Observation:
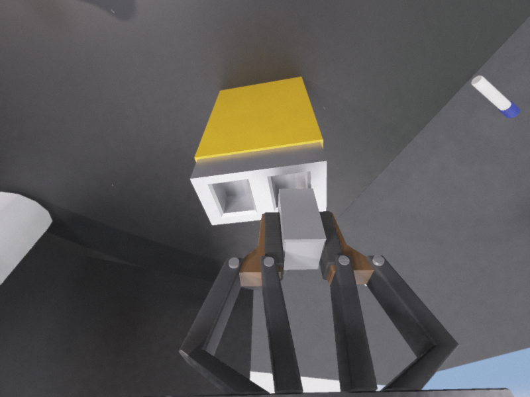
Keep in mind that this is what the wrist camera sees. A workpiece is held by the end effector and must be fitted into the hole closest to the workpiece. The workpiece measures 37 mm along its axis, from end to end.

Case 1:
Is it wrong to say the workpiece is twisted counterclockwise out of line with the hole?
Yes

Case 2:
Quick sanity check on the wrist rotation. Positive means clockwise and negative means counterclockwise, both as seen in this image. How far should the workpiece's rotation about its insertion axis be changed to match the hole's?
-9°

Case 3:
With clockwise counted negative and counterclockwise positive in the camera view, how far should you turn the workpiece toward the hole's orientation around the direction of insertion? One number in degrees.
+9°

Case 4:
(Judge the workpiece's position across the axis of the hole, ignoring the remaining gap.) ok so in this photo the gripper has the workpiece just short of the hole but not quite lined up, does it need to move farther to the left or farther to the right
farther to the left

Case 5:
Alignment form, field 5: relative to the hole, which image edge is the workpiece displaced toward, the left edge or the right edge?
Right edge

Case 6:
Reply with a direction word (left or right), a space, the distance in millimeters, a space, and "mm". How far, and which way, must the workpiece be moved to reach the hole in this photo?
left 1.2 mm
